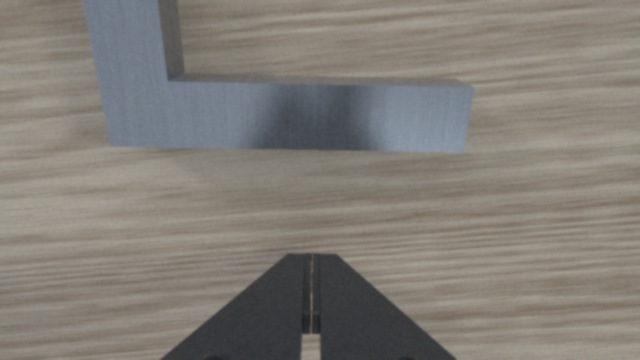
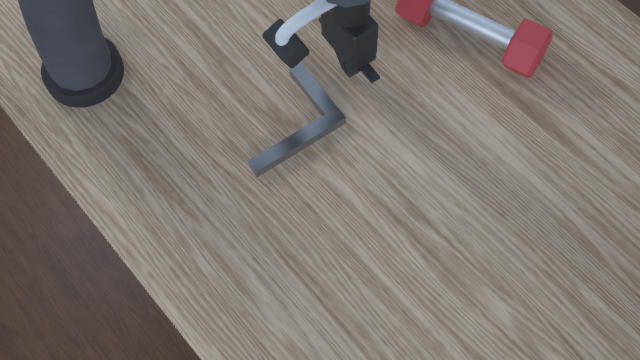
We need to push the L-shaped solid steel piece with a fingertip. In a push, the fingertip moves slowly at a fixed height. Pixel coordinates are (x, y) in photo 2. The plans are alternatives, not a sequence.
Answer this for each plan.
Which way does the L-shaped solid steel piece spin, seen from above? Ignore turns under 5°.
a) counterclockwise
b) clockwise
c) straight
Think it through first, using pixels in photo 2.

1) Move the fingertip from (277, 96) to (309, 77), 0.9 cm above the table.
Center of mass: (303, 121)
Looking along the push, its line passes 4.3 cm left of the center of mass.
Pushing on the left turns it clockwise.
Answer: b

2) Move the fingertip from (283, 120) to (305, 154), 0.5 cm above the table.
Center of mass: (303, 121)
Looking along the push, its line passes 1.8 cm right of the center of mass.
Pushing on the right turns it counterclockwise.
Answer: a

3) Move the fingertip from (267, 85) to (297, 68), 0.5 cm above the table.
Center of mass: (303, 121)
Looking along the push, its line passes 6.3 cm left of the center of mass.
Pushing on the left turns it clockwise.
Answer: b

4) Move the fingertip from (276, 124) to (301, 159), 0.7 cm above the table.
Center of mass: (303, 121)
Looking along the push, its line passes 2.7 cm right of the center of mass.
Pushing on the right turns it counterclockwise.
Answer: a

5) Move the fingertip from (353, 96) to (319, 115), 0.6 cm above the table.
Center of mass: (303, 121)
Looking along the push, its line passes 0.2 cm left of the center of mass.
That leaves almost no lever to turn it.
Answer: c
